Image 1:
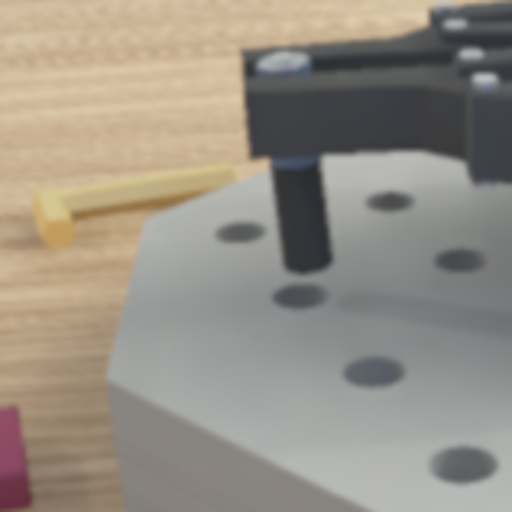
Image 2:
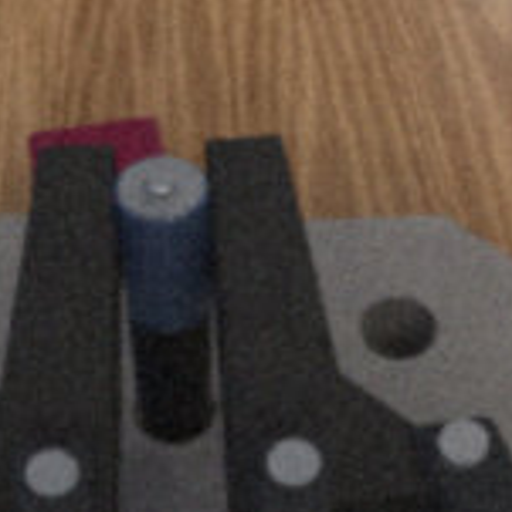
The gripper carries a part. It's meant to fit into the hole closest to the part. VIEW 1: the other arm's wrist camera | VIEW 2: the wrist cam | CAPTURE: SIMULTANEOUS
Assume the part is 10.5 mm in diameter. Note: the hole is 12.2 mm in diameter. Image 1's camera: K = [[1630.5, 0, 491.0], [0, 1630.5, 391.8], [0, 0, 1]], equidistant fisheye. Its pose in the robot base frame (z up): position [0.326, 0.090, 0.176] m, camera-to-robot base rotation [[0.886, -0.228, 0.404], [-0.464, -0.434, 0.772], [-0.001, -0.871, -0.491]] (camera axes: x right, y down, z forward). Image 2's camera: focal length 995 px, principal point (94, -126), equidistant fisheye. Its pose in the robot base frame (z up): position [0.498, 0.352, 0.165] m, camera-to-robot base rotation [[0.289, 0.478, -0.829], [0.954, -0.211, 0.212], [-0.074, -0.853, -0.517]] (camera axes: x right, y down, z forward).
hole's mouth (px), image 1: (301, 295)
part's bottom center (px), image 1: (308, 264)
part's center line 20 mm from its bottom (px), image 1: (297, 174)
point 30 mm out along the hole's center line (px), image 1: (293, 159)
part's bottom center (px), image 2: (174, 398)
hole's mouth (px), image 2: (174, 408)
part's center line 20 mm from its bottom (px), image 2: (169, 316)
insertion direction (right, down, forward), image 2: [0.07, 0.85, 0.52]
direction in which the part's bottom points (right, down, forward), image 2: [0.09, 0.89, 0.46]
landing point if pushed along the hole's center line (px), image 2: (175, 419)
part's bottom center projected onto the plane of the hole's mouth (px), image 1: (310, 295)

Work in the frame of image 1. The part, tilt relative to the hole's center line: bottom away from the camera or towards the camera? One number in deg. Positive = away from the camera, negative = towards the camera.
1

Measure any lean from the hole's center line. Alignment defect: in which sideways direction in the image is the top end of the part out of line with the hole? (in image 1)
Left

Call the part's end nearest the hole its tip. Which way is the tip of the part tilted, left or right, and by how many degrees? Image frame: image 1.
Right, 4 degrees

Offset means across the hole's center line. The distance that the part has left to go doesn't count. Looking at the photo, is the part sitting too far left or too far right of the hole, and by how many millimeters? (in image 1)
Too far right, 1.9 mm

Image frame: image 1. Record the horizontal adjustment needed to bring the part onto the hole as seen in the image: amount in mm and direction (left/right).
1.9 mm left

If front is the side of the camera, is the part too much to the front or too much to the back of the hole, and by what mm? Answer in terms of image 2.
Too much to the front, 1.9 mm.

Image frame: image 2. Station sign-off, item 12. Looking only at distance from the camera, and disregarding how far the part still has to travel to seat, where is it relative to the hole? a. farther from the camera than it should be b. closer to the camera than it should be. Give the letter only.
b
